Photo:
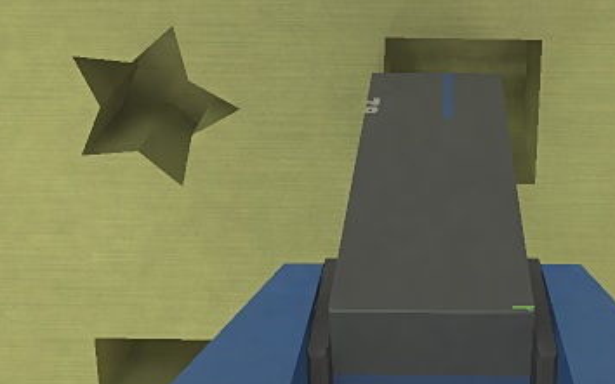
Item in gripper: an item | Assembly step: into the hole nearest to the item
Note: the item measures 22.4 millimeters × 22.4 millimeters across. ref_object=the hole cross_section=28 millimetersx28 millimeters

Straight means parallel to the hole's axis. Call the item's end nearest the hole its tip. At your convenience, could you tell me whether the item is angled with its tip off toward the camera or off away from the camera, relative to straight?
Toward
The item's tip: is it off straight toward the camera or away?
Toward, by 2.0°.
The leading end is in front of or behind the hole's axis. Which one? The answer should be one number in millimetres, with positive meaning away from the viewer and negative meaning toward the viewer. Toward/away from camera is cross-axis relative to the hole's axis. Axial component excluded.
2.1
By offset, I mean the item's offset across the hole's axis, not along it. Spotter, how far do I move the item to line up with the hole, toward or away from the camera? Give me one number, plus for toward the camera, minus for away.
+2.1 mm
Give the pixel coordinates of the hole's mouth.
[461, 112]
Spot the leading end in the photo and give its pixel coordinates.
[436, 131]
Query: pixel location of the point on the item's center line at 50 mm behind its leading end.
[433, 289]
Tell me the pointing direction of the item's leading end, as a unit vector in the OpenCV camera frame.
[0.02, -0.32, 0.95]
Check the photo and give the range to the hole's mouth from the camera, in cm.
18.2 cm
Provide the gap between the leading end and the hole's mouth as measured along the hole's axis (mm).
3.3 mm
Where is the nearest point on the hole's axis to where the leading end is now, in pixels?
[462, 119]
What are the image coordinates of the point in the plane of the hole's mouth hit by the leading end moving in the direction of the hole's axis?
[435, 124]
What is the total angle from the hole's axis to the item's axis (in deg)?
2.1 deg
